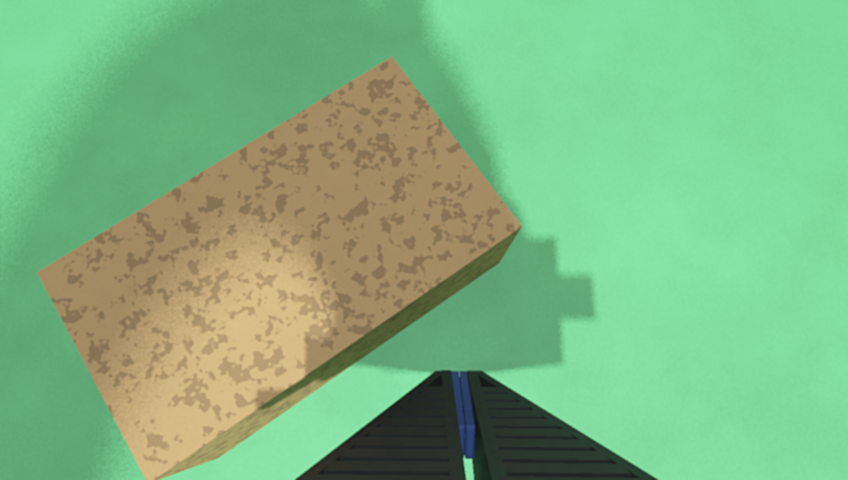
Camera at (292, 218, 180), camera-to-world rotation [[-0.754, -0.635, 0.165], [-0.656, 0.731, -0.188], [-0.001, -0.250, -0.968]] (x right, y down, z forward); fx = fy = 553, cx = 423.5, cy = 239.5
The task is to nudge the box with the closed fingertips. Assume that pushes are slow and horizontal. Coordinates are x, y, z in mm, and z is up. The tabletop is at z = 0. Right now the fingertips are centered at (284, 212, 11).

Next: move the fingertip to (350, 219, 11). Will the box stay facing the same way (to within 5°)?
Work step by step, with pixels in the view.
The push goes from (458, 384) to (281, 257).
In the view, it goes mostly left.
The center of mass is at (301, 267). Projected to the push's height, it's at (308, 274).
The push's line passes through the center of mass.
Pushing left, through the center of mass, slides it with almost no turn.
Answer: Yes.
